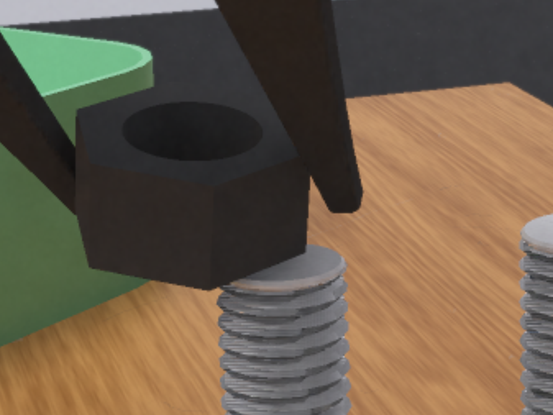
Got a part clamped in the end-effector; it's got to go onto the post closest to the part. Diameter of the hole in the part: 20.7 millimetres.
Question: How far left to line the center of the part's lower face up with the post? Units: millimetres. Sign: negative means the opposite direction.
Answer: -13.5

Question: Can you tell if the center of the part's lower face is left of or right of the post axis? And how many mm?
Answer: 13.5 mm left

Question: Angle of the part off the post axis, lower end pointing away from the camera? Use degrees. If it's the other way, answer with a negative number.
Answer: 11

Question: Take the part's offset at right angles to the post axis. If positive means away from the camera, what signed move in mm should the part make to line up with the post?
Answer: -5.4 mm

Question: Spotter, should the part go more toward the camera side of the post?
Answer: Yes

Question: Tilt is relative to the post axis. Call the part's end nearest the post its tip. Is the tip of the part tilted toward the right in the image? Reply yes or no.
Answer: no

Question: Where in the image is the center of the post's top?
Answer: [281, 261]

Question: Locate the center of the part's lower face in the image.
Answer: [189, 232]

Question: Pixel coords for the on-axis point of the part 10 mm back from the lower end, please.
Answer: [191, 172]

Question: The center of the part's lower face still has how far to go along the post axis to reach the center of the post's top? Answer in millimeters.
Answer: 3.7 mm

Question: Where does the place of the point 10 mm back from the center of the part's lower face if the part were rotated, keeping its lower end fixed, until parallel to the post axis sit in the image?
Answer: [186, 168]

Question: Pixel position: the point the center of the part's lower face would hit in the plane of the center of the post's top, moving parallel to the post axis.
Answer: [190, 255]
